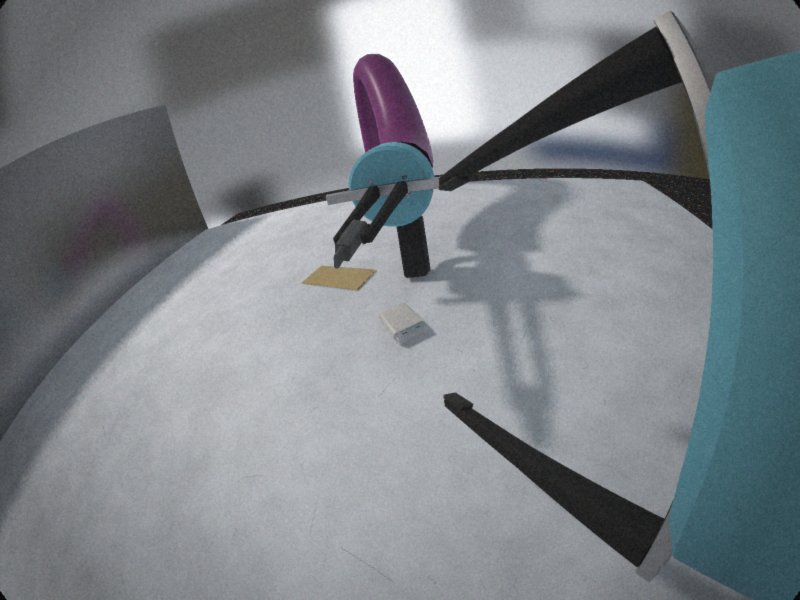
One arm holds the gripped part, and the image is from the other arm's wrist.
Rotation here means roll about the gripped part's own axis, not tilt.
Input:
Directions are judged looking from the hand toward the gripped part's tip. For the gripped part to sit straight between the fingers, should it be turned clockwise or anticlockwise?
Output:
Clockwise
